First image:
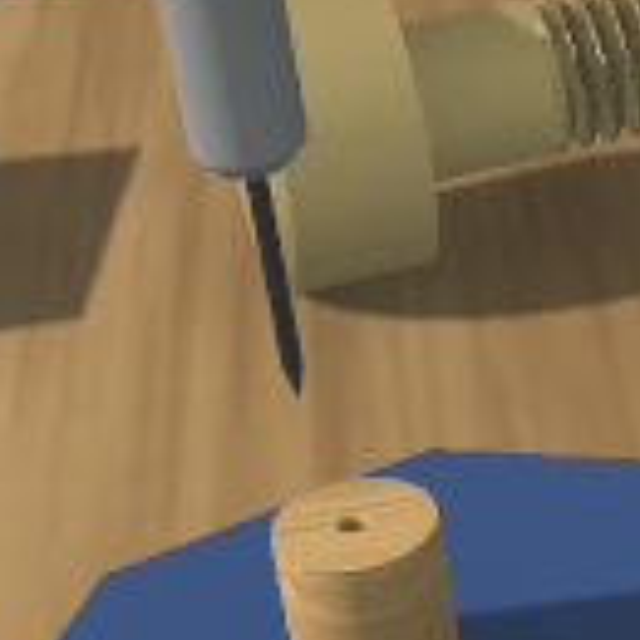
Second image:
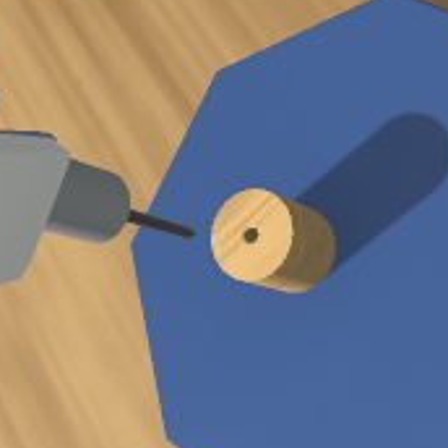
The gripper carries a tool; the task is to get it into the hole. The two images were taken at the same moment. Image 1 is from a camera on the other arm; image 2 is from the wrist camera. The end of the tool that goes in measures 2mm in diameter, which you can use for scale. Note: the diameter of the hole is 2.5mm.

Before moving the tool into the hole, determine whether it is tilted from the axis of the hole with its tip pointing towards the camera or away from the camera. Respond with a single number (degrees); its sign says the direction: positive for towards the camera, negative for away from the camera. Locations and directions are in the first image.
0.1
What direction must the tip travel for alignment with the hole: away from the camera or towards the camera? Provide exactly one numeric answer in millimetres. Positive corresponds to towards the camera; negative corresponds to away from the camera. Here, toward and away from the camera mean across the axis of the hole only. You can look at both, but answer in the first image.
-0.7
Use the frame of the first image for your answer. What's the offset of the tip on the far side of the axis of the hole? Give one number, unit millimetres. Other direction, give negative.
-0.7
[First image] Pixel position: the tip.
[298, 395]
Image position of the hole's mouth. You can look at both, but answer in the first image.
[353, 523]
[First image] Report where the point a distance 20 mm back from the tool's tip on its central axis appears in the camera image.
[258, 190]
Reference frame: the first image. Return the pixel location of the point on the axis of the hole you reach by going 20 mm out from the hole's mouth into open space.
[319, 331]
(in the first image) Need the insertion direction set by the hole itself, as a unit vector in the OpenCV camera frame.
[0.11, 0.85, 0.52]
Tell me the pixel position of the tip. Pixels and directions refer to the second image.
[196, 235]
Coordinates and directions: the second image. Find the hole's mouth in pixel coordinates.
[250, 234]
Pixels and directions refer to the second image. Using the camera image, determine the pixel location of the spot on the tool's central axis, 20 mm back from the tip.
[119, 212]
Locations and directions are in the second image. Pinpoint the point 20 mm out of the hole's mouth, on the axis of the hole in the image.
[186, 213]
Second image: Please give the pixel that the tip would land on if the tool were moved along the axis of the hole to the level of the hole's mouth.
[241, 249]
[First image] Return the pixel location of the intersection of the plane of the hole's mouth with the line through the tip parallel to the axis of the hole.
[324, 532]
